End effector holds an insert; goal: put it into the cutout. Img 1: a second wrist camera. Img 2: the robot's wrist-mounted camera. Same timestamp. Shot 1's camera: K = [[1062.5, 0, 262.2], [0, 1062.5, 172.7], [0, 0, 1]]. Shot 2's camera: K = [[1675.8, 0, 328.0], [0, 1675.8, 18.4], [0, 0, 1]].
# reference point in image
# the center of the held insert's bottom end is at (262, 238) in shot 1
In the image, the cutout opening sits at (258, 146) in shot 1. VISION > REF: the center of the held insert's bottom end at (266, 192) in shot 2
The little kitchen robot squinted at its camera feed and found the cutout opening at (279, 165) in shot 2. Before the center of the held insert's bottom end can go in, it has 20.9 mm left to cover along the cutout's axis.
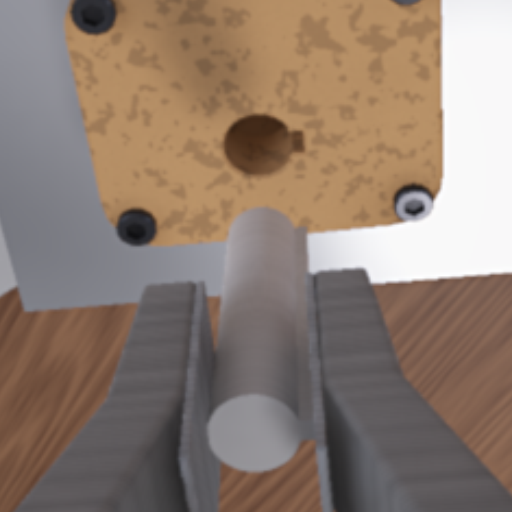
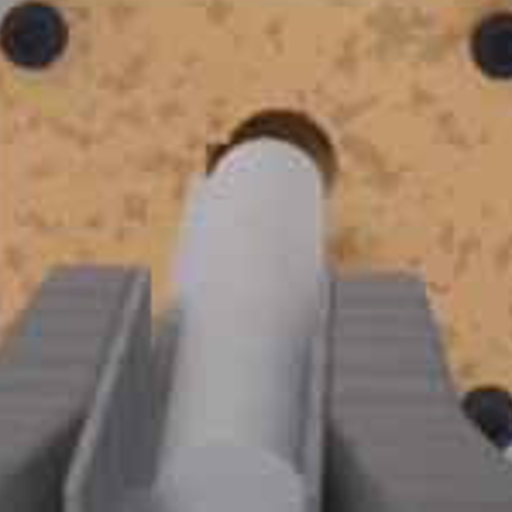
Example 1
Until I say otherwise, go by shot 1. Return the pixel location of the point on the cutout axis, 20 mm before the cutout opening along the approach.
(259, 215)
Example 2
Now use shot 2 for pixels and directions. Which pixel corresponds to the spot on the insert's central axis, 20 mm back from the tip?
(253, 301)
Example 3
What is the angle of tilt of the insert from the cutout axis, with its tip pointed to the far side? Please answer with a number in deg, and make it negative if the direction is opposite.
-8
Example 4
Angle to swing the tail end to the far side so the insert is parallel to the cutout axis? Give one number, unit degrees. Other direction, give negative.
-8
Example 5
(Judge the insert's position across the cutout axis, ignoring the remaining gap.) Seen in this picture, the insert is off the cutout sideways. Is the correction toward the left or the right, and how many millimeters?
Toward the right, 0.7 mm
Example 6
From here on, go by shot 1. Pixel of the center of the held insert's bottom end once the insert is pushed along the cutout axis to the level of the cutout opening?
(261, 164)
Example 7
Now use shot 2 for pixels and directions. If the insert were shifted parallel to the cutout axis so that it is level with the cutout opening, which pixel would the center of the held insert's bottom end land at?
(278, 133)
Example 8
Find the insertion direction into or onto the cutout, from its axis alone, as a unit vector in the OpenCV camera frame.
[0.02, -0.18, 0.98]
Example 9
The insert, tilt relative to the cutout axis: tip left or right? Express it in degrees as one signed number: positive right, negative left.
-2
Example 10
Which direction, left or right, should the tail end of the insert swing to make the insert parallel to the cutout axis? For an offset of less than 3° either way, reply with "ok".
ok
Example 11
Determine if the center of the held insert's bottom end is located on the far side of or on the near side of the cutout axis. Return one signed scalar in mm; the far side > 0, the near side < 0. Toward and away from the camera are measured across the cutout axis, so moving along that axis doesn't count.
-3.4
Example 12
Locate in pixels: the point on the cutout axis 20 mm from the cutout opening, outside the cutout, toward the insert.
(267, 225)
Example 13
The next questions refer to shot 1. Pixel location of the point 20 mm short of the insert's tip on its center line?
(259, 306)
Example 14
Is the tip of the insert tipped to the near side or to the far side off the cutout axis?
far side
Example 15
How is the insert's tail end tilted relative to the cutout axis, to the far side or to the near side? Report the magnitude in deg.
near side, 9°
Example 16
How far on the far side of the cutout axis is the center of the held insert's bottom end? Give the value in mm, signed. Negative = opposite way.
3.4
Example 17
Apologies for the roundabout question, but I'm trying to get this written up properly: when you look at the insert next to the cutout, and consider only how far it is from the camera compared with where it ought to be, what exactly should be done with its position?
Move it closer to the camera
